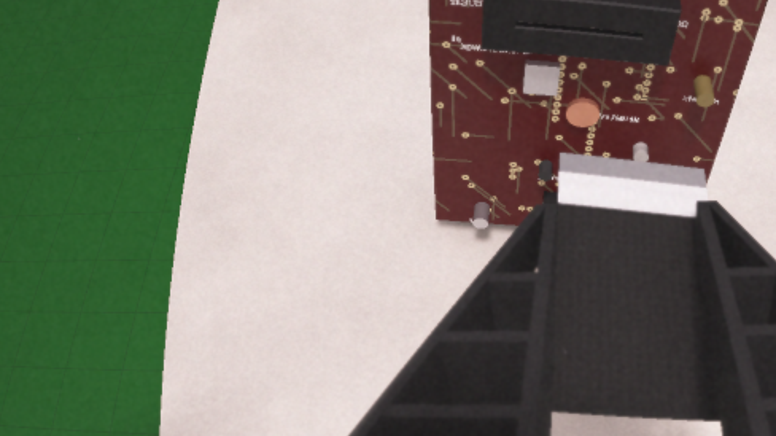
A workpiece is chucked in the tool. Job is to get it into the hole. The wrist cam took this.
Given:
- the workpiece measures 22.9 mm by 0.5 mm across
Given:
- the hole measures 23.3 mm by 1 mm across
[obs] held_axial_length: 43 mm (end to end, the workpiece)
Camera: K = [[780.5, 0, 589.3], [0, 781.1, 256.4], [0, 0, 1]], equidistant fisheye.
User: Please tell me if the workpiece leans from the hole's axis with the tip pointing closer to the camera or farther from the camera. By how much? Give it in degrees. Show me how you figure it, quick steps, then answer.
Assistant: If it were straight, the workpiece would be seen about 46° from end-on
It's seen about 47° from end-on
Its back end leans 47 - 46 = 1° farther from the camera, so its tip points closer to the camera
Final answer: 1 degree closer
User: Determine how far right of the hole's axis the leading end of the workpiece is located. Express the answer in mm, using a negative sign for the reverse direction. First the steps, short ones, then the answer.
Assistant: Tip at x=632, y=161, hole at x=579, y=30
Gap along the axis ≈ 32.1 mm
Pushed straight in, it lands at x=625, y=38
Its miss has a component of 46.3 px right
Scale that way ≈ 5.46 px/mm
Offset = 46.3 / 5.46 = 8.5 mm
Final answer: +8.5
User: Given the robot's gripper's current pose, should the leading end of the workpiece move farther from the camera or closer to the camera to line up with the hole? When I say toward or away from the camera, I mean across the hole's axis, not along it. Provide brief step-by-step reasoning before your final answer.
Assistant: Tip at x=632, y=161, hole at x=579, y=30
Gap along the axis ≈ 32.1 mm
Pushed straight in, it lands at x=625, y=38
Its miss has a component of 9.0 px farther from the camera
Scale that way ≈ 4.34 px/mm
Offset = 9.0 / 4.34 = 2.1 mm
Final answer: Closer
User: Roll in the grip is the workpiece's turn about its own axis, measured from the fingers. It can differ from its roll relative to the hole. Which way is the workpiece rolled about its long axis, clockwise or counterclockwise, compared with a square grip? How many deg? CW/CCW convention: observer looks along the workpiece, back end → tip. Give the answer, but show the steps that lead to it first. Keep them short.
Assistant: Across its tip, its midline runs from x=562, y=153 to x=701, y=169
Square in the fingers, that would run from x=562, y=163 to x=703, y=160
So it's rolled about 11° clockwise
Final answer: 11 degrees clockwise
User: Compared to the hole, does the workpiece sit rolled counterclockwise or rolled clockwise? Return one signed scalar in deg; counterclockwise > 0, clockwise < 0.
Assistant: -2
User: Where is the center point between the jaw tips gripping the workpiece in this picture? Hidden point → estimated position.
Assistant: x=627, y=221
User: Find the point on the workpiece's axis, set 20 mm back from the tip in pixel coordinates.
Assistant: x=637, y=266
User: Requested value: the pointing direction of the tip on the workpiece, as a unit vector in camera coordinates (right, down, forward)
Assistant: [0.00, -0.81, 0.59]
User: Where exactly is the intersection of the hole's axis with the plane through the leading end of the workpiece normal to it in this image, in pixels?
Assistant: x=577, y=153
